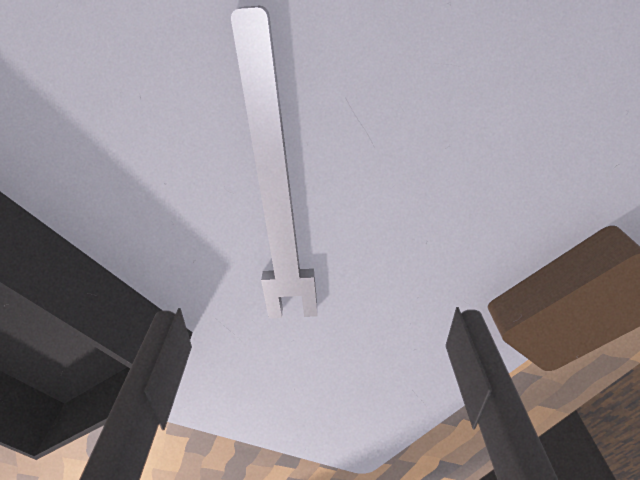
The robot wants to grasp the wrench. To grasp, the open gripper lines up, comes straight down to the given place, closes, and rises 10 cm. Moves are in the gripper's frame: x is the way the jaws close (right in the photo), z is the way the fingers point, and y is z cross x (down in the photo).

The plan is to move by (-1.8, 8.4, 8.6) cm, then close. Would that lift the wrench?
Yes
